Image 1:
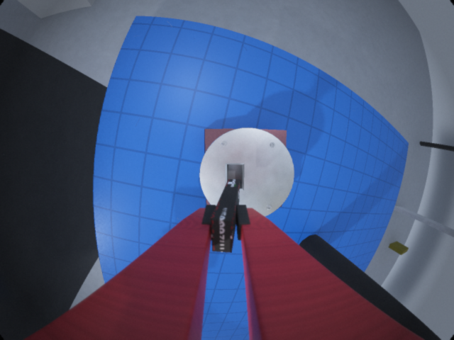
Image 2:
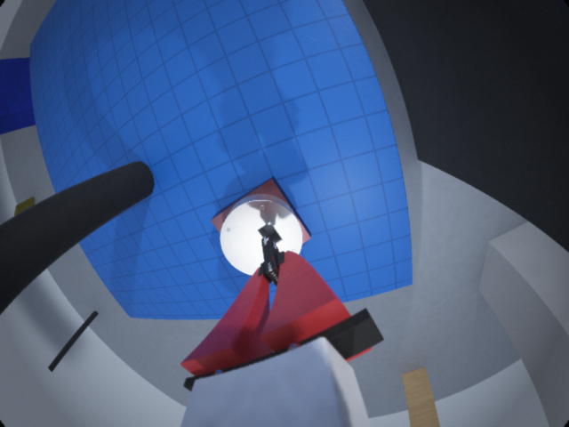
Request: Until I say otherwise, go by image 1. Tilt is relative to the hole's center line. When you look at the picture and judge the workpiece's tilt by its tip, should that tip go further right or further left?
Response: The tip should go further left.

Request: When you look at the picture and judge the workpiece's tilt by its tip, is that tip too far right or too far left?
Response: The tip is too far right.

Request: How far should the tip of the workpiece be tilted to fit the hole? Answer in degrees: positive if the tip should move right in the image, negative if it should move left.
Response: -3°

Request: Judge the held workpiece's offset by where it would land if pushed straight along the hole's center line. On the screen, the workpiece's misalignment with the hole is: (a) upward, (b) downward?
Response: (b) downward

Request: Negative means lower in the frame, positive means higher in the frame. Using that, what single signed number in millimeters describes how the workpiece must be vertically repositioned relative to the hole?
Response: +3 mm

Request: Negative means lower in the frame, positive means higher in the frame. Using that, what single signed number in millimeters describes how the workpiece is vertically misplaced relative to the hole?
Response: -3 mm
